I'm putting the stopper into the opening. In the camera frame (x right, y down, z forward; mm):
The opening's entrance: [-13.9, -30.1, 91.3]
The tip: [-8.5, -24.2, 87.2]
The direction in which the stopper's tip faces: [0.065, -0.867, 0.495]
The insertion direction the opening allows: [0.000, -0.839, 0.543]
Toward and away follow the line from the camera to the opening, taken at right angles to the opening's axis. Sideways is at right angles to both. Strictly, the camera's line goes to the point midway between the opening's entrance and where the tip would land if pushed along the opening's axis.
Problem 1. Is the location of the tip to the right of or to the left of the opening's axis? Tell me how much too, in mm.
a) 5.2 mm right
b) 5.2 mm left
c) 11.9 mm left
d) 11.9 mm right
a
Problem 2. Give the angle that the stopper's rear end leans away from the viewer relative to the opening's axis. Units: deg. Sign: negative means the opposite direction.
4
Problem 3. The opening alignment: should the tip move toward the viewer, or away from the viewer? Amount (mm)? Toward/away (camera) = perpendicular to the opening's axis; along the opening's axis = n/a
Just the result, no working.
Away, 1.2 mm
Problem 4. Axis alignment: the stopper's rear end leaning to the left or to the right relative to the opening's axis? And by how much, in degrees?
Left, 3°
